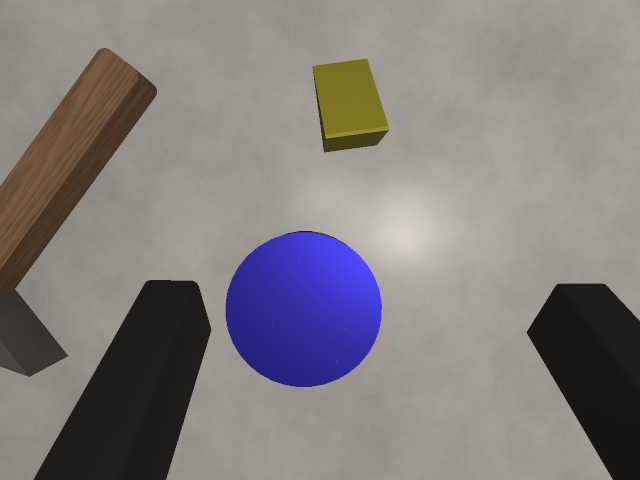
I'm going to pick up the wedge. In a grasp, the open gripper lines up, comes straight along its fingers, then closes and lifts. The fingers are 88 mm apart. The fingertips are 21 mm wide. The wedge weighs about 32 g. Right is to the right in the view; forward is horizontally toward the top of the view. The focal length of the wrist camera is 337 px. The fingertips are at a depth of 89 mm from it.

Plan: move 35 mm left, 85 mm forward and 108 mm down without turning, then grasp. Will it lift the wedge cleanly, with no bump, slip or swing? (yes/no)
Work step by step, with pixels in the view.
Open fingertips: (203, 112) and (357, 114)
Their height above the table: 19 mm
Way in: a finger hits the wedge at (363, 133).
Answer: no
